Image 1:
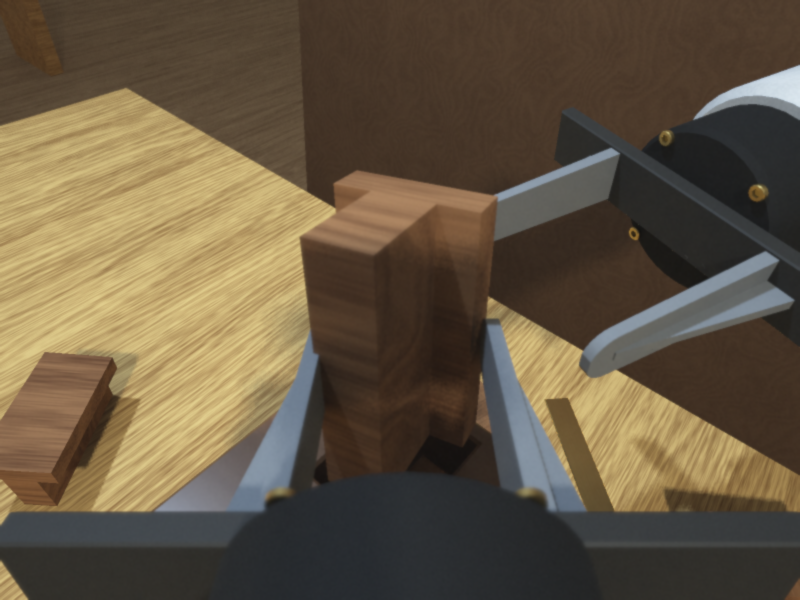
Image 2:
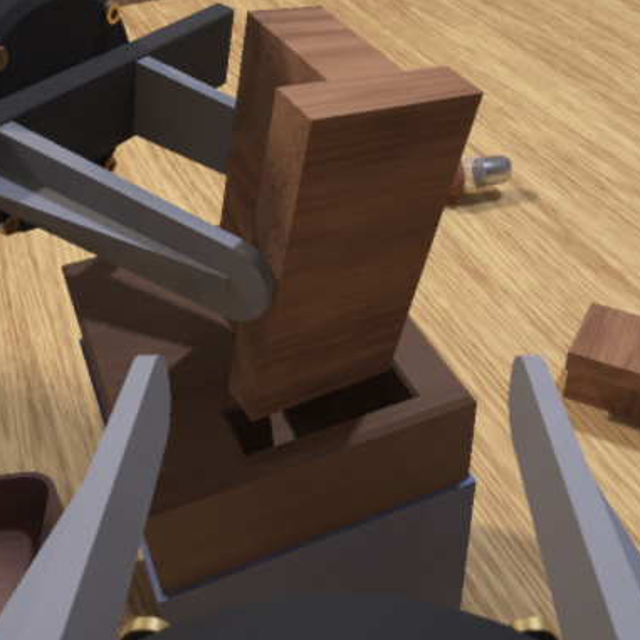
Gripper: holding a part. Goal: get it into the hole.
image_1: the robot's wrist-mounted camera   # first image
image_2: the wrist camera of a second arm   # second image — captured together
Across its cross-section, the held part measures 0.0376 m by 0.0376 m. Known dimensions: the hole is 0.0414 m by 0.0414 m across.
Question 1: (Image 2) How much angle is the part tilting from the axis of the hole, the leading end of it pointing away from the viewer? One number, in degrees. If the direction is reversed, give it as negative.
+2
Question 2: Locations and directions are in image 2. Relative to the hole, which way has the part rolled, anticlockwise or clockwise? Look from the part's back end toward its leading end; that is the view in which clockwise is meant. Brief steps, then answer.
Across its leading end, its midline runs from (209, 363) to (343, 320)
Matched to the hole, that would run from (202, 352) to (351, 330)
So it's rolled about 12° anticlockwise
Answer: Anticlockwise
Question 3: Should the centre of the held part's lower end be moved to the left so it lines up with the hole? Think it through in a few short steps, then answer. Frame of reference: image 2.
Leading end at (280, 340), hole at (298, 365)
Gap along the axis ≈ 7.9 mm
Pushed straight in, it lands at (282, 365)
Its miss has a component of 16.0 px to the left
Scale that way ≈ 4.15 px/mm
Offset = 16.0 / 4.15 = 3.9 mm
Answer: No
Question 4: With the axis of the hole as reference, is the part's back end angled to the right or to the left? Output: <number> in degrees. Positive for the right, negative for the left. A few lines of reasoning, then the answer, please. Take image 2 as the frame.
Leading end at (280, 340)
50 mm back along its center line: (318, 157)
If it were straight, that would be at (260, 151)
The difference has a component of 57.3 px to the right
At about 5.1 px/mm, that's 57.3 / 5.1 = 11.2 mm
Its back end leans asin(11.2 / 50) = 13° that way, so its leading end points to the left
Answer: +13
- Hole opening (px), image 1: (383, 446)
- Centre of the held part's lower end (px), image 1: (390, 443)
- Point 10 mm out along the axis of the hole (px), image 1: (385, 428)
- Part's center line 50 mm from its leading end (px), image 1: (386, 295)
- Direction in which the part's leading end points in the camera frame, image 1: [0.00, 0.84, 0.54]
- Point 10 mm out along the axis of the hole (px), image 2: (296, 334)
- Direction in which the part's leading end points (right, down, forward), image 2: [-0.20, 0.72, 0.66]
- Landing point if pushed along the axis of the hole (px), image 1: (388, 457)
